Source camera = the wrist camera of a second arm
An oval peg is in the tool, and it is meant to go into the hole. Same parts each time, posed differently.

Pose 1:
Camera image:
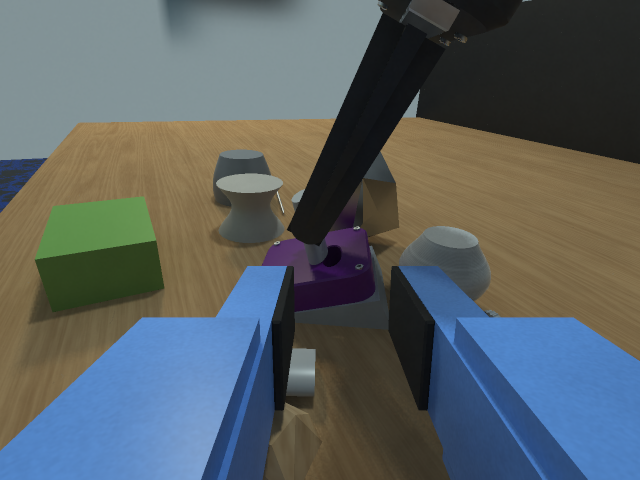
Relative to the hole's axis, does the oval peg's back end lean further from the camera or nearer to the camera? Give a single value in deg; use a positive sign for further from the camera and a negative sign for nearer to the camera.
2
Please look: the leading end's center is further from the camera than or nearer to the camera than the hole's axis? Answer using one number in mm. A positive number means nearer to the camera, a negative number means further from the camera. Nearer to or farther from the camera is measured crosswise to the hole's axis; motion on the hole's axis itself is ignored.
-3.0
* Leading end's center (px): [318, 254]
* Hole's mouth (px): [331, 255]

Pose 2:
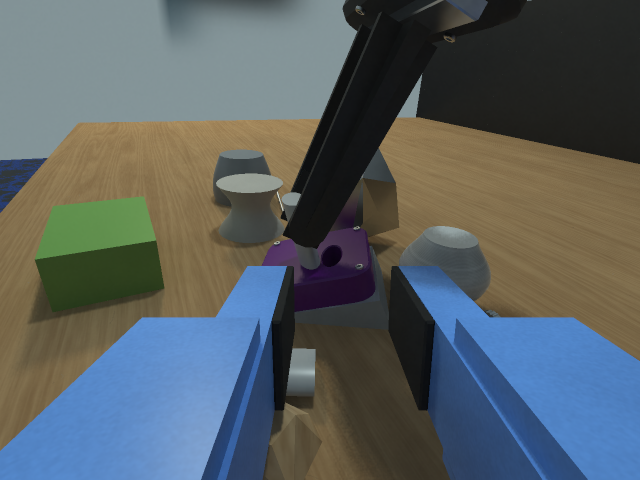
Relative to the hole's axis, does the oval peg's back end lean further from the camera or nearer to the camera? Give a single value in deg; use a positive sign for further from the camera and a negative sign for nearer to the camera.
0
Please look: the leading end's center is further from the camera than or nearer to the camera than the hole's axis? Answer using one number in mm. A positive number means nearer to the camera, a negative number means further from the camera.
2.7
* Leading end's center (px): [309, 259]
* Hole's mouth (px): [331, 255]

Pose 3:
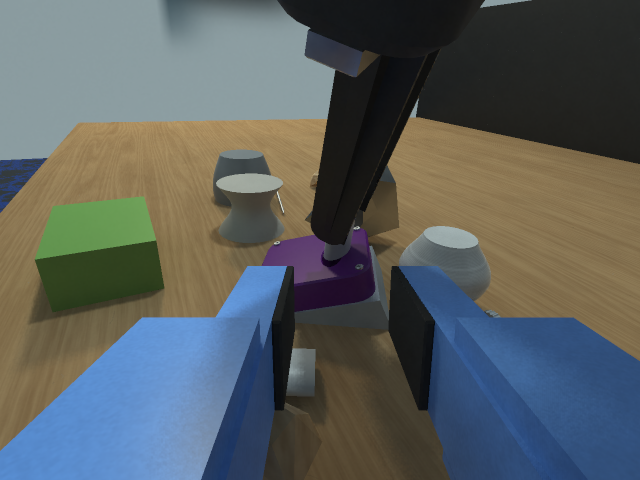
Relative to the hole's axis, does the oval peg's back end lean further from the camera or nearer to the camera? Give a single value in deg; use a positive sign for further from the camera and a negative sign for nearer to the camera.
-6
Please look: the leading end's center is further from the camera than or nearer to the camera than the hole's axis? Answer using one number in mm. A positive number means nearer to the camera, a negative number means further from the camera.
0.8
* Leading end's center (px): [337, 250]
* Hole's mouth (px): [331, 255]

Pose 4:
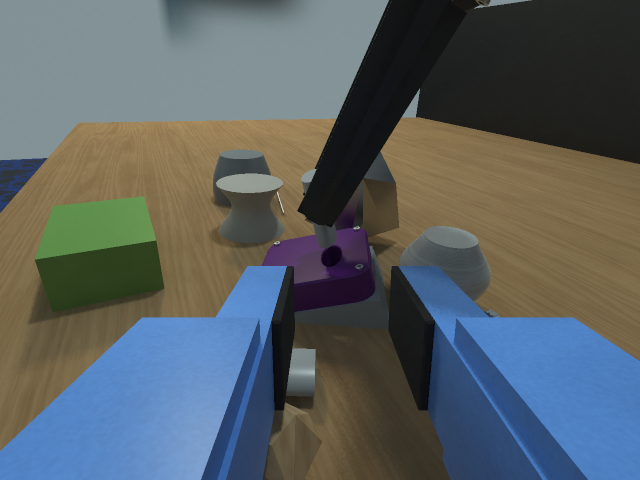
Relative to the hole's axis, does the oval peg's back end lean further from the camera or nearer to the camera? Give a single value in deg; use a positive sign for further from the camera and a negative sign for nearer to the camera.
0
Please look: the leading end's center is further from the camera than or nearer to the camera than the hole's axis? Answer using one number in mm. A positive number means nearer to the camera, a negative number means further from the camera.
0.0
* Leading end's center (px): [327, 238]
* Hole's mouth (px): [331, 255]

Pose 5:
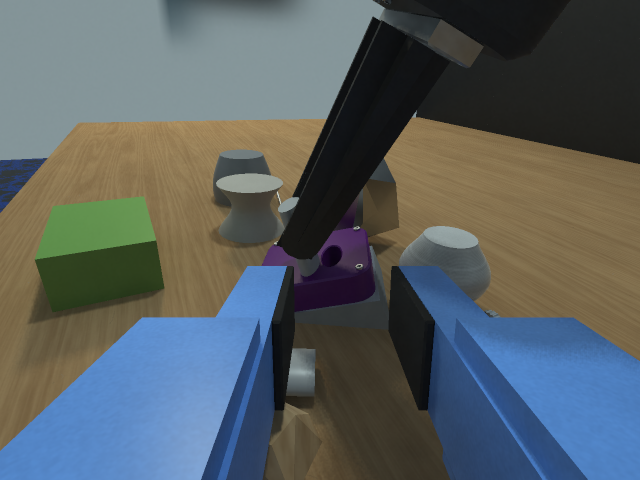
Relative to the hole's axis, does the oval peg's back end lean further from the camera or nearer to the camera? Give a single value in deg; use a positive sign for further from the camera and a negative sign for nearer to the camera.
3
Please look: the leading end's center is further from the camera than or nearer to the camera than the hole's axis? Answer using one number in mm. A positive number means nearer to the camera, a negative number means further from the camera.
6.5
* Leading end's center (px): [310, 265]
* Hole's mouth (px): [331, 255]

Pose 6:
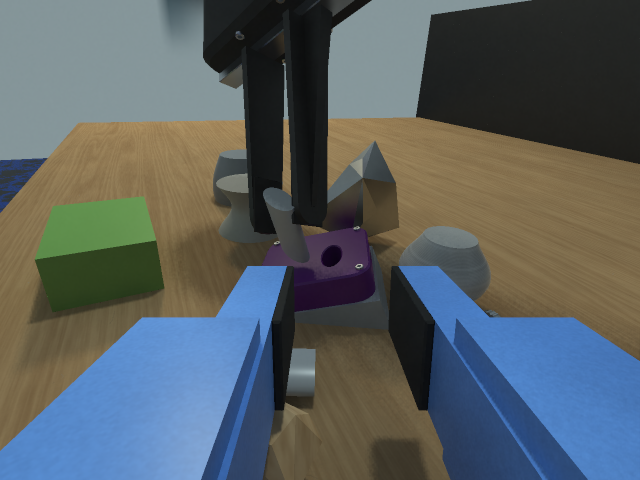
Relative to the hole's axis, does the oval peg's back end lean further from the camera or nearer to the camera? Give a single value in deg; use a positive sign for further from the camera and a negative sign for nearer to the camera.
-19
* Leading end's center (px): [295, 250]
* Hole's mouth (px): [331, 255]

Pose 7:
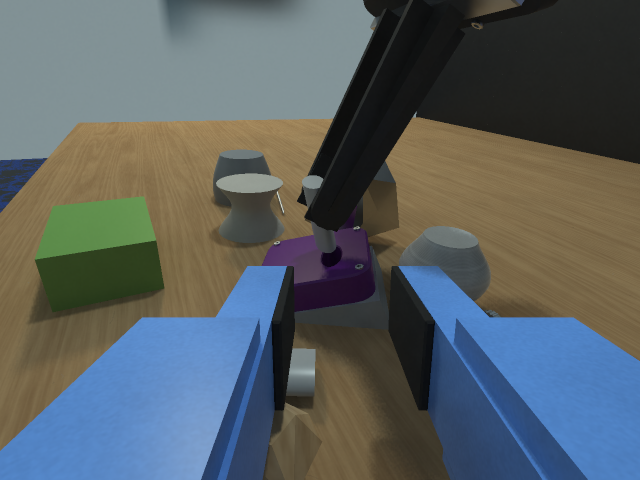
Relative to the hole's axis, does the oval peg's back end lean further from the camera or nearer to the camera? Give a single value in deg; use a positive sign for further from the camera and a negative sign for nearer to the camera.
-2
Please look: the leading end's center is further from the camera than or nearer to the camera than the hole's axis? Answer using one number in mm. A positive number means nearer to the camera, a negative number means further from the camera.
-1.1
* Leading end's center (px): [325, 243]
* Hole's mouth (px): [331, 255]

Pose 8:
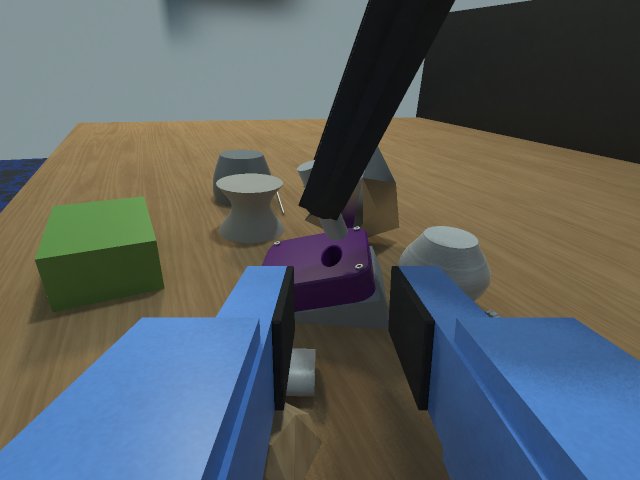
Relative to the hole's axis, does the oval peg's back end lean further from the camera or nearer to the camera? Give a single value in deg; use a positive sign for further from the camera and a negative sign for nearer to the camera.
3
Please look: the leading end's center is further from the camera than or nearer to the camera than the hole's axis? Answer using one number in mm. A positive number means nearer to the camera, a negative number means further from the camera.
14.0
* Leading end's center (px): [336, 231]
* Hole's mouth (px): [331, 255]
